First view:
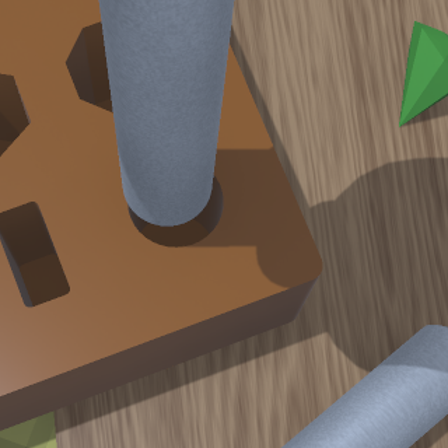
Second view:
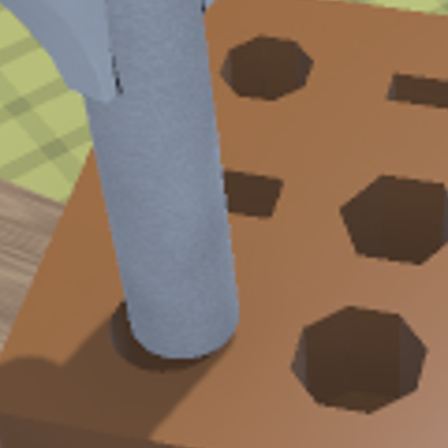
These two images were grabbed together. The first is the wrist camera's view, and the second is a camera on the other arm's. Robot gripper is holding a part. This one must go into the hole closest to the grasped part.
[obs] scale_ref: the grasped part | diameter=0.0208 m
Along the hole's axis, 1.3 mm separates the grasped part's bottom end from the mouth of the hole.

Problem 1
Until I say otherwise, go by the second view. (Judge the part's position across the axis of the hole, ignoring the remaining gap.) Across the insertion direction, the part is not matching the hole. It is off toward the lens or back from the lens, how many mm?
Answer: Toward the lens, 0.6 mm.
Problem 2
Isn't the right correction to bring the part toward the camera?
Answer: No
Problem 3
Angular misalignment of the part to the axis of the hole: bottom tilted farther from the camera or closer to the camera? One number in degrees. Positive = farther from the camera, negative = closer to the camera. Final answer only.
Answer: 0.0
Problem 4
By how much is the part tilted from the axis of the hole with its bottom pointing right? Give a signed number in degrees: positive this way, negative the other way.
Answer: 0.0
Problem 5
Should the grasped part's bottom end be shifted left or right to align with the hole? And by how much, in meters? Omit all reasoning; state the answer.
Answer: Left, 0.0033 m
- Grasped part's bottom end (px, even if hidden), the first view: (167, 187)
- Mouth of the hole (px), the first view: (175, 201)
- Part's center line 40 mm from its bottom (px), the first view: (166, 55)
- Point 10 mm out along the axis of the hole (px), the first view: (176, 176)
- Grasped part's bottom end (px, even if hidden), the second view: (185, 320)
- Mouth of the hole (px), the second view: (168, 325)
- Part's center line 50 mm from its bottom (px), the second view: (153, 125)
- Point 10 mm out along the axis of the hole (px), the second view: (162, 291)
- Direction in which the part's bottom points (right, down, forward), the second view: [0.03, 0.53, 0.85]
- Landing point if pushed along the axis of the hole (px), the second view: (186, 325)
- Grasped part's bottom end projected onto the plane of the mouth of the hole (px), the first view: (167, 190)
